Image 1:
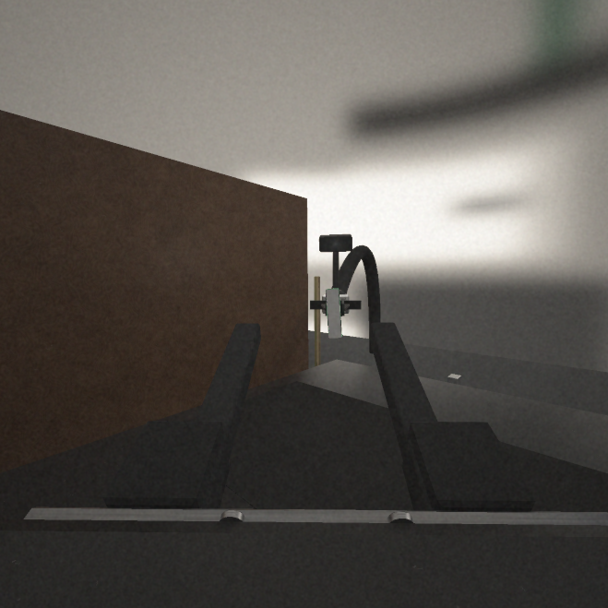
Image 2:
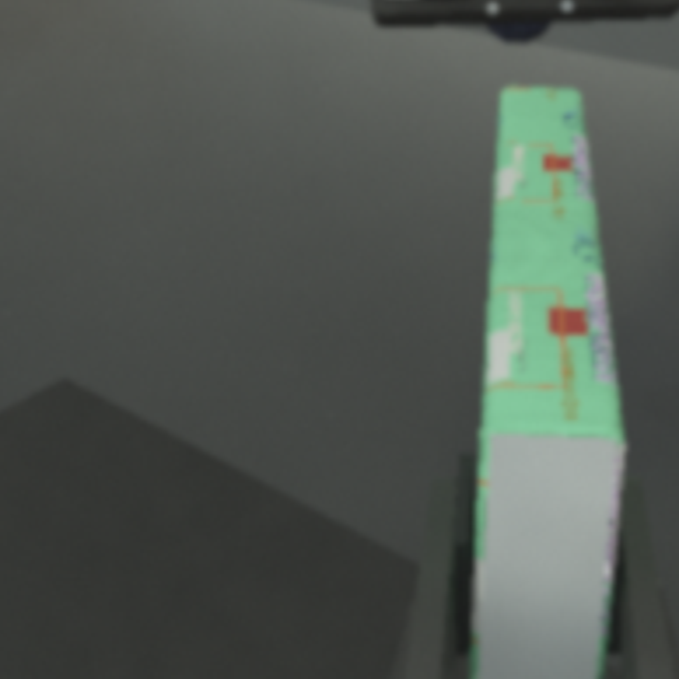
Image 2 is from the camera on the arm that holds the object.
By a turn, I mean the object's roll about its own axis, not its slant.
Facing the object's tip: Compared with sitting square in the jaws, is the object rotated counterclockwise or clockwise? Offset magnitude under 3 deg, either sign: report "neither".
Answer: counterclockwise
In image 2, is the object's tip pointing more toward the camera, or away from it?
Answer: away
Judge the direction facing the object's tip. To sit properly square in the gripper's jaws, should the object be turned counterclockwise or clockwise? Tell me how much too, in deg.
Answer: 4 deg clockwise
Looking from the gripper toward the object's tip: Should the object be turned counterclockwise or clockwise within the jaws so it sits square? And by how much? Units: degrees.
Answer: 4 deg counterclockwise
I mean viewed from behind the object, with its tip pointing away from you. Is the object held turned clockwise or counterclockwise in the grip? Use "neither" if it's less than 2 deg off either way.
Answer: clockwise
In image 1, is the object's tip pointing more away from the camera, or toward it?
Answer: toward
